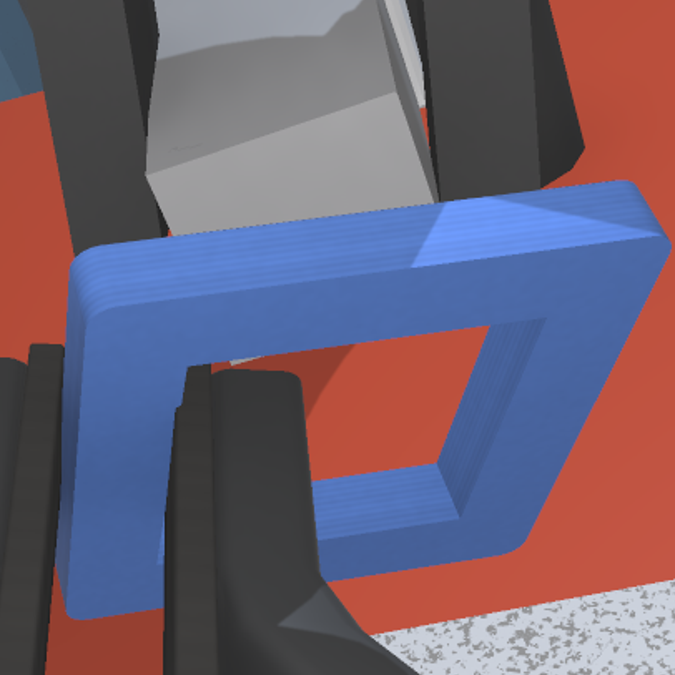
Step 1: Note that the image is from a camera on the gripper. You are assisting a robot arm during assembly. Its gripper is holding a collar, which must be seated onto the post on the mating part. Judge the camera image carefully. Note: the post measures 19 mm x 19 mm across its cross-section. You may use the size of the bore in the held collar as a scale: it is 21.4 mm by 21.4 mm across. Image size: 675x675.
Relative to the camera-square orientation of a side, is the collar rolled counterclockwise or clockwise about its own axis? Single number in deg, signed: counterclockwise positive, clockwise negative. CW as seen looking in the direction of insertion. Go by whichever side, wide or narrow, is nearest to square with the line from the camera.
-21
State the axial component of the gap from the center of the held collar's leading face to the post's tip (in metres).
0.021 m
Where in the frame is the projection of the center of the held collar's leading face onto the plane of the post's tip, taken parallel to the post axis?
[297, 217]
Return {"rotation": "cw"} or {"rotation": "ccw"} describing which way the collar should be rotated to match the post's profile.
{"rotation": "ccw"}
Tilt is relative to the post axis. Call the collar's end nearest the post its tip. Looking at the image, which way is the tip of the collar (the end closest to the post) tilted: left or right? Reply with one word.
left
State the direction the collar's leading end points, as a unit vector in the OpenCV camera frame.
[-0.18, -0.77, 0.62]
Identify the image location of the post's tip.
[308, 237]
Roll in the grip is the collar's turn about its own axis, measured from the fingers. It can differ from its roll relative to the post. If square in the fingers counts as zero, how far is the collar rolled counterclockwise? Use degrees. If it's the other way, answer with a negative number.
-2
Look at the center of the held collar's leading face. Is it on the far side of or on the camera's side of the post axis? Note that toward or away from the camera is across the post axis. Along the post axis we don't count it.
camera's side
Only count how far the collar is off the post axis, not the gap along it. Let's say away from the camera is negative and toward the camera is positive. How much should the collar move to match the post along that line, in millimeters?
-2 mm
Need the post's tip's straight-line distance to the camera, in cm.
11.9 cm
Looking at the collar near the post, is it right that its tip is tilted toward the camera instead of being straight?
Yes
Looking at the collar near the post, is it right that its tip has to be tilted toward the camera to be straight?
No
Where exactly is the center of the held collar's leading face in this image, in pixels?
[314, 391]
